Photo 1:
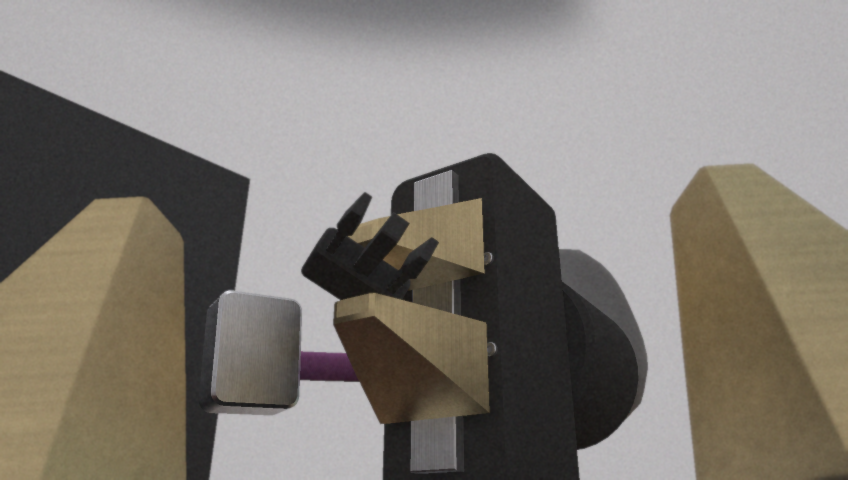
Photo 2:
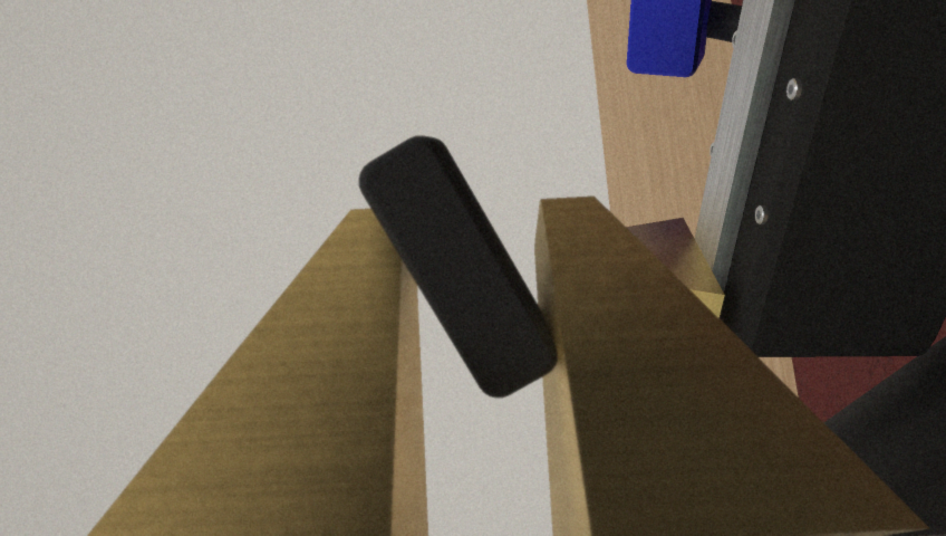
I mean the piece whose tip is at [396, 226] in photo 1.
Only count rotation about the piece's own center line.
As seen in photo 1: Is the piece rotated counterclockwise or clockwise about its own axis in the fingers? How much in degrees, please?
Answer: clockwise, 27 deg

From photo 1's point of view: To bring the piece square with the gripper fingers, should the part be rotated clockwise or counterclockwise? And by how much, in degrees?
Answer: counterclockwise, 27 deg

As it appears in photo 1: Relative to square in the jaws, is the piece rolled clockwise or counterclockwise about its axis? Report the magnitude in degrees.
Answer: clockwise, 27 deg

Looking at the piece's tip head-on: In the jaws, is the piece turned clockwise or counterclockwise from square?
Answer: clockwise
